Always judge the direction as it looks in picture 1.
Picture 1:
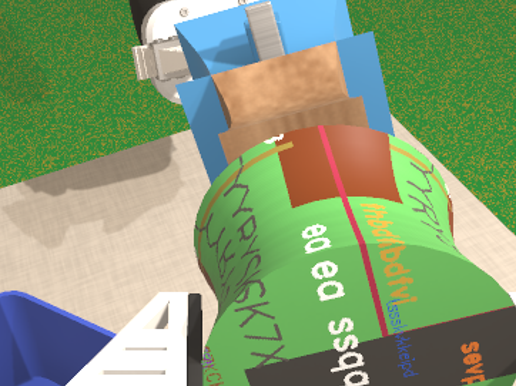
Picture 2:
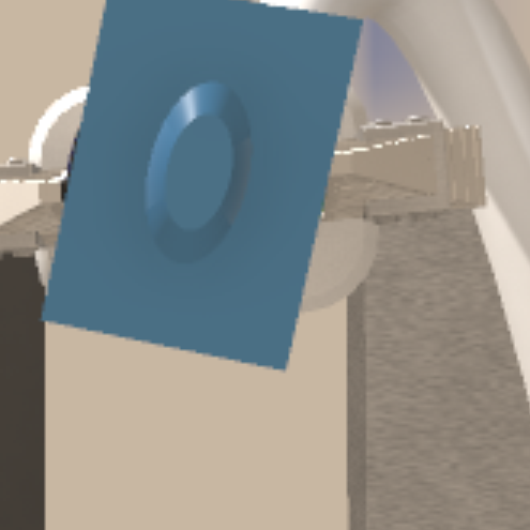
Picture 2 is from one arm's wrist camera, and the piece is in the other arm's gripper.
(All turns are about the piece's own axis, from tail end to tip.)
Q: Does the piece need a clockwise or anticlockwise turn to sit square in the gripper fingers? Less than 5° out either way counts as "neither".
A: Clockwise

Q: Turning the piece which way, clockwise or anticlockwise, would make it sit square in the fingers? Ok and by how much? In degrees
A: Clockwise, 16.5°
